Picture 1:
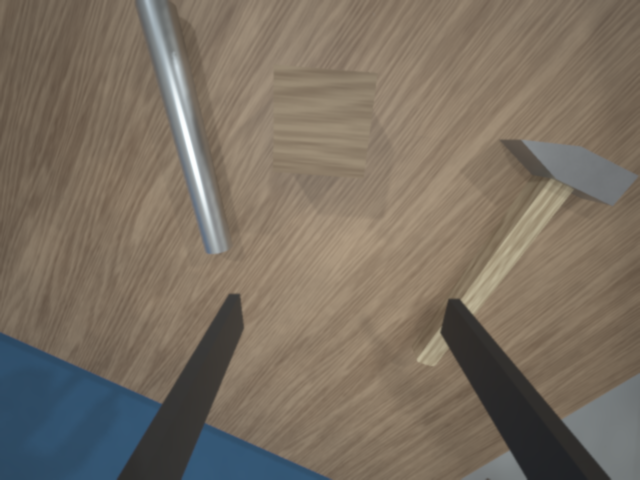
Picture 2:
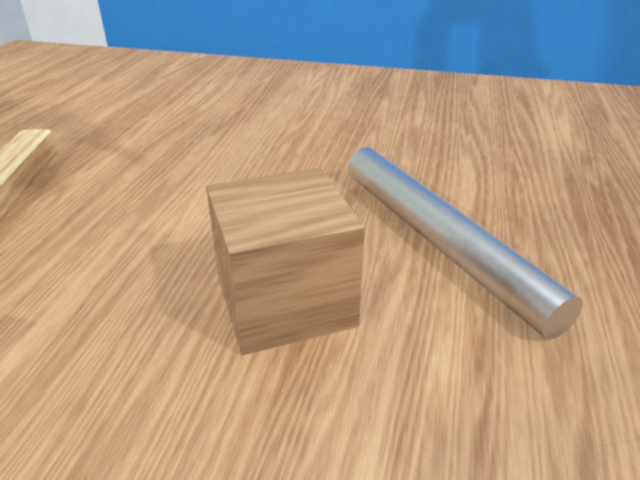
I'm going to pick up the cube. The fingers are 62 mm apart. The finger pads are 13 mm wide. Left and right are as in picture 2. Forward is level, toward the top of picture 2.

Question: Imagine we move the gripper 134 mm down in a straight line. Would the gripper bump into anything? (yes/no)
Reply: yes
